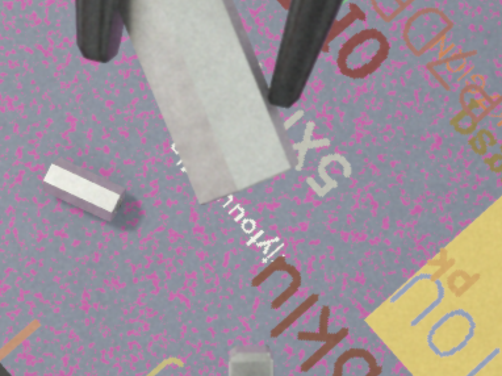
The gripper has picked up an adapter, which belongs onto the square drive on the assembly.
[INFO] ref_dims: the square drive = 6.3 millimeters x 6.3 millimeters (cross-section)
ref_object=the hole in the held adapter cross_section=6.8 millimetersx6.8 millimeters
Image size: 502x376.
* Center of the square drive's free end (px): [251, 349]
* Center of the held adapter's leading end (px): [251, 184]
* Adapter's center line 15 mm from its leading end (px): [209, 84]
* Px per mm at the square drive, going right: 6.9
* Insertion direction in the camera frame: [0.01, 1.00, 0.08]
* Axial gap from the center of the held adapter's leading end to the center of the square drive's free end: 24 mm
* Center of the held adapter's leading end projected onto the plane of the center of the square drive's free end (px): [252, 351]
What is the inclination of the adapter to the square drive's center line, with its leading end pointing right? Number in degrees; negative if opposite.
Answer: 21.9
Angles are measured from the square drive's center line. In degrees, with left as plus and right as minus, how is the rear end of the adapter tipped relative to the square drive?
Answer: +21.9°
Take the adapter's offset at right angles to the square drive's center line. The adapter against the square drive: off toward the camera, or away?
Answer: toward the camera
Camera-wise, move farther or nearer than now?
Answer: Farther
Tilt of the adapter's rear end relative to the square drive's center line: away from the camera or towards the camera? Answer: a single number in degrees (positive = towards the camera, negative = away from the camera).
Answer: 0.8
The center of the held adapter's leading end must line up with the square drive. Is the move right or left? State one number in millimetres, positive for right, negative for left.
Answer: 0
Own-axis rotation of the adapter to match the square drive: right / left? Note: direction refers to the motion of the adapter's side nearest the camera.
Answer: Right
